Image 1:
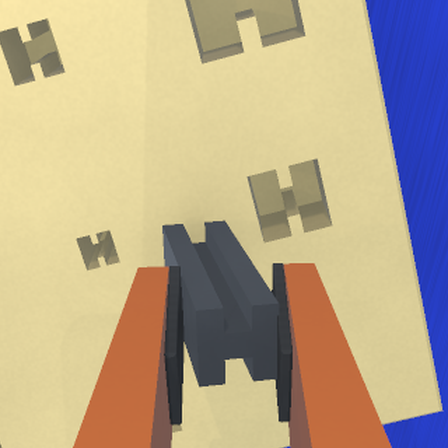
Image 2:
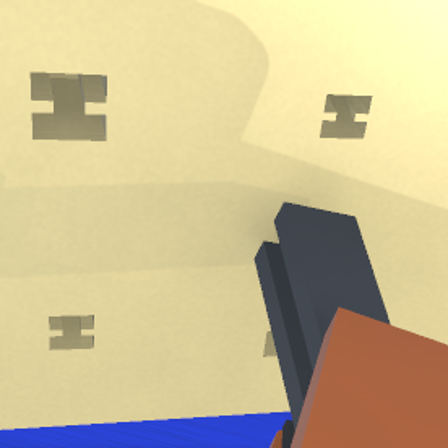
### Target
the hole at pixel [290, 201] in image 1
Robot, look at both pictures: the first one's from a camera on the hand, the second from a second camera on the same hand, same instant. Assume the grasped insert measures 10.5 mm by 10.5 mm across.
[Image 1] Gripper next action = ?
Swing the grasped insert's rear end 9° left, pivoting on its tip. Turn it 13° counterclockwise, as seen from its rear end. Shift the grasped insert 1.7 cm right and 0.7 cm closer to the camera. Then guide it straight in.
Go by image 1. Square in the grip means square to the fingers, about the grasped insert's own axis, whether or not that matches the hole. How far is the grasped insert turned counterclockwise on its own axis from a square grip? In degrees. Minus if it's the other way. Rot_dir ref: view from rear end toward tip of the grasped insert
0
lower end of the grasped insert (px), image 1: [195, 253]
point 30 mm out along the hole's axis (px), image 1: [307, 262]
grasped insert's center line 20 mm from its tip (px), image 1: [214, 293]
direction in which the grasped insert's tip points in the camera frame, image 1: [-0.18, -0.36, 0.92]
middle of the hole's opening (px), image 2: [306, 324]
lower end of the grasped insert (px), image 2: [304, 237]
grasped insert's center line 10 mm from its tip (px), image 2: [319, 292]
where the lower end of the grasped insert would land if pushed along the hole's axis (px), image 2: [299, 225]
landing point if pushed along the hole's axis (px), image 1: [195, 247]
